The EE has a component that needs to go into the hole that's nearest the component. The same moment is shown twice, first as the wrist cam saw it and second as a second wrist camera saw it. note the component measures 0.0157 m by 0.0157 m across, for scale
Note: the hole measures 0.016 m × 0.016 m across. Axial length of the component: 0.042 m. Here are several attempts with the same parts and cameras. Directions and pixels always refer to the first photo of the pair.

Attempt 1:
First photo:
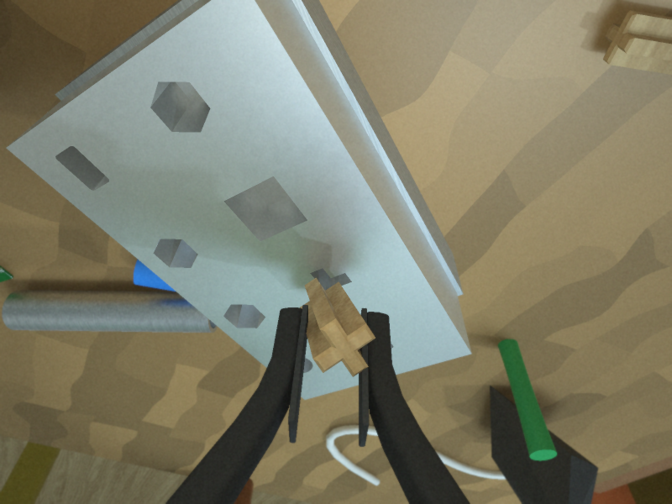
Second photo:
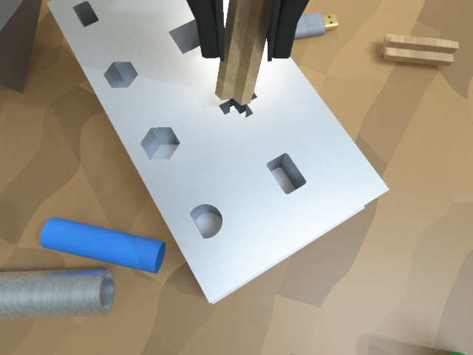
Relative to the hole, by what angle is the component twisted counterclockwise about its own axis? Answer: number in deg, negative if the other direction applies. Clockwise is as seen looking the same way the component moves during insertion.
+0.1

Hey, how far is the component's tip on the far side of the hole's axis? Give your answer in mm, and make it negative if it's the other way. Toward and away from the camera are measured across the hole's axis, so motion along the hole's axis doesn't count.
+0.9

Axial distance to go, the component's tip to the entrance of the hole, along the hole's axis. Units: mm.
5.9 mm

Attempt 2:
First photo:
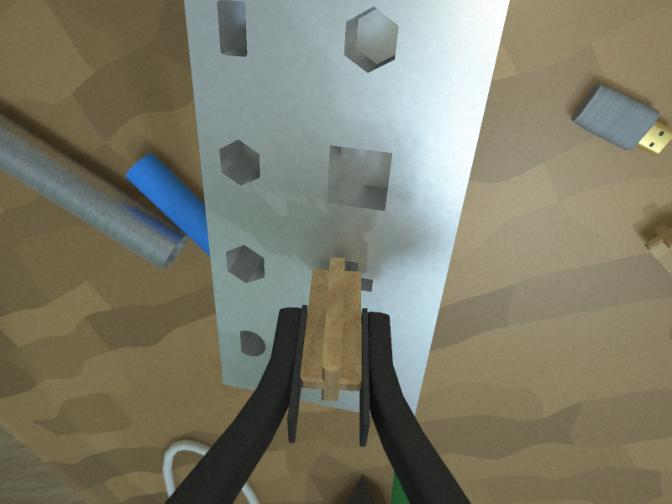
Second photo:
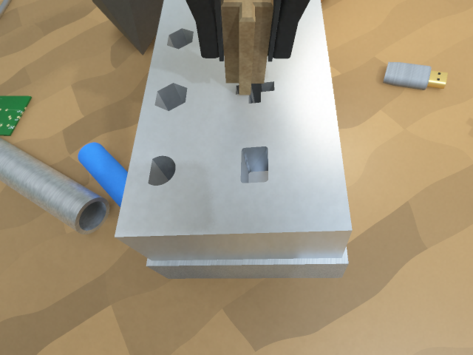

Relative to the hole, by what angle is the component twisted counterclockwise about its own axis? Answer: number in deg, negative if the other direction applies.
-0.1

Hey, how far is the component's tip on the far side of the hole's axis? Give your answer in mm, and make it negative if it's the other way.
-2.7

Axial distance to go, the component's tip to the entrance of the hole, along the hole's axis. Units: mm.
1.7 mm

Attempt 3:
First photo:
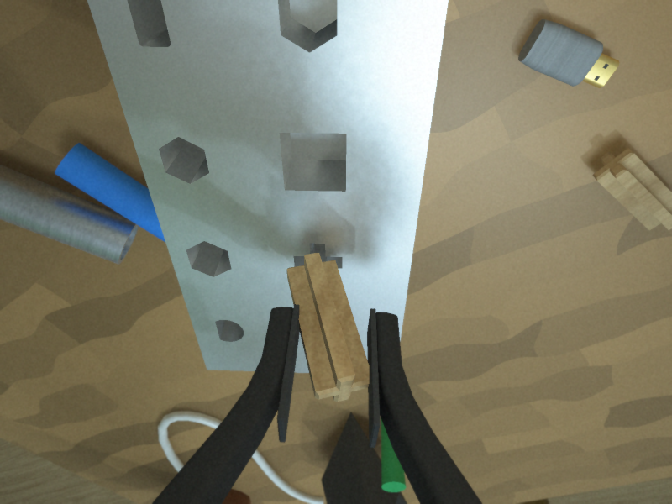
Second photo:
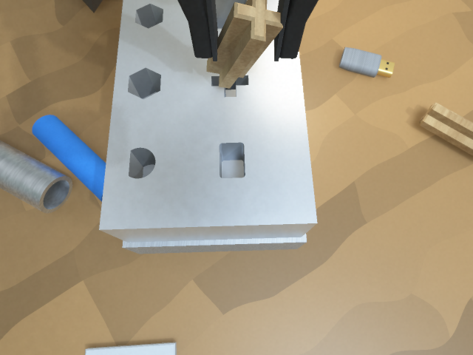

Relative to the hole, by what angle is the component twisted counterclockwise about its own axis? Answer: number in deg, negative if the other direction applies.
-2.6

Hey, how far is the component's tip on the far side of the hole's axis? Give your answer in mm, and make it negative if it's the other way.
-1.7

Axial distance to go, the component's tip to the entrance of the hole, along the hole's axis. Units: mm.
4.6 mm
